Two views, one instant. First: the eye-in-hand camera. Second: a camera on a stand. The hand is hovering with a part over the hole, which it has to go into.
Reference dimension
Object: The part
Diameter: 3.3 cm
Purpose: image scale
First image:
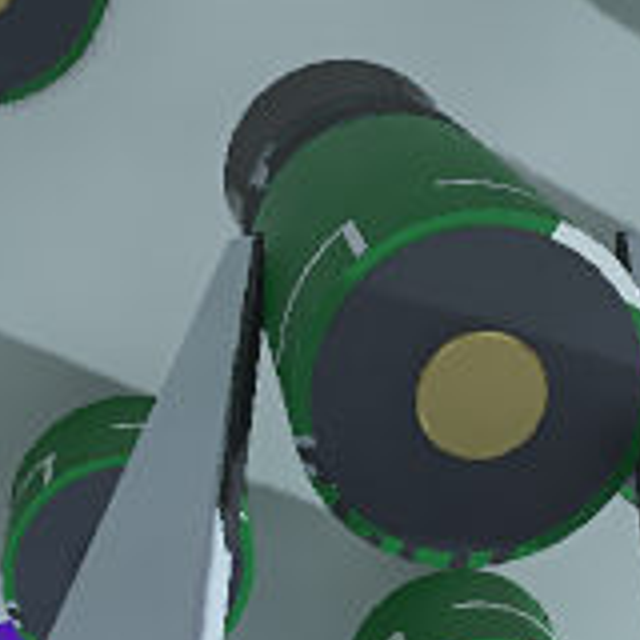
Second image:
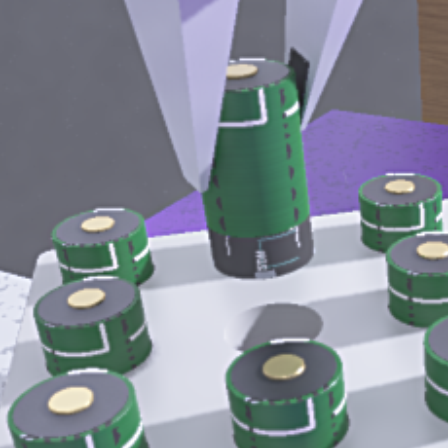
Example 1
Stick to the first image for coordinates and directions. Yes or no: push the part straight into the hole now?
Yes. It's lined up and straight, so slide it straight in.
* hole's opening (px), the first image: [342, 175]
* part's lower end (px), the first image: [372, 222]
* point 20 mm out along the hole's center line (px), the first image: [363, 208]
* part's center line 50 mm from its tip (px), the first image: [454, 351]
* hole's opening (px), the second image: [273, 327]
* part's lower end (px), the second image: [264, 256]
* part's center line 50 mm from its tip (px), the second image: [243, 109]
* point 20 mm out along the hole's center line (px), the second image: [266, 276]
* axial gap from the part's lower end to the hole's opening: 27.6 mm
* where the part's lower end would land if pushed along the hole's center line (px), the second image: [273, 327]
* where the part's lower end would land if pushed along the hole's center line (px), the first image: [343, 175]
